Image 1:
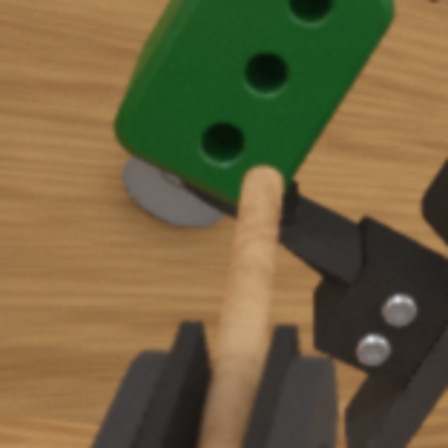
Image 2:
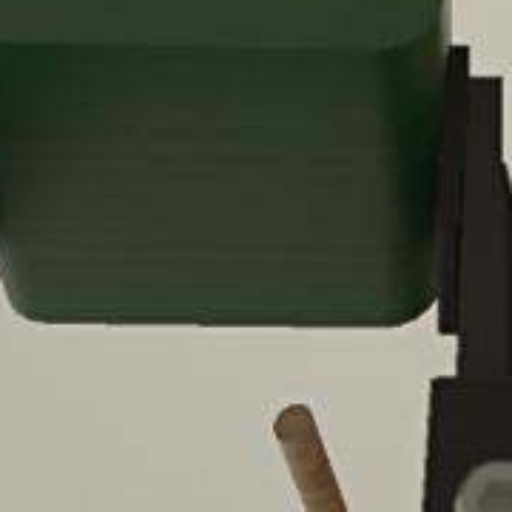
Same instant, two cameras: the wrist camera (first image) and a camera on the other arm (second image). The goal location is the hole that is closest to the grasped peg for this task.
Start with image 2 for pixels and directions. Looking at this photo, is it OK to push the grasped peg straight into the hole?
Not yet. Swing the grasped peg's back end 8 degrees left and 4 degrees away from the camera, pivoting on its tip. Move the grasped peg 2.6 mm left and 2.8 mm away from the camera. Then slide it straight in.
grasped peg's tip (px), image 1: [263, 183]
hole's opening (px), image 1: [266, 74]
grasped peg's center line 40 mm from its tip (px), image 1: [230, 424]
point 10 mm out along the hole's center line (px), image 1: [265, 97]
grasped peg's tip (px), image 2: [293, 422]
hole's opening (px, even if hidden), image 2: [239, 229]
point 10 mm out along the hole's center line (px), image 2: [249, 293]
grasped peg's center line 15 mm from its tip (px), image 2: [321, 496]
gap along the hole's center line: 30.0 mm
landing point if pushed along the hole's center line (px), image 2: [270, 246]
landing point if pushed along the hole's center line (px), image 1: [265, 100]
